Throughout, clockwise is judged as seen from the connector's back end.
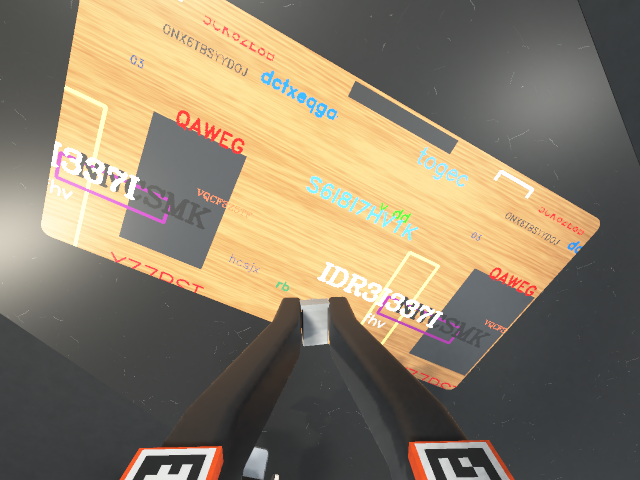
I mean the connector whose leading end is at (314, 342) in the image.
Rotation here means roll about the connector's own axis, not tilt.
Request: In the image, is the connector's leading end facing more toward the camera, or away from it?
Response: away
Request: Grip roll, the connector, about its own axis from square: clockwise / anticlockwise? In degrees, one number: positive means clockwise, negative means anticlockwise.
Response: -9
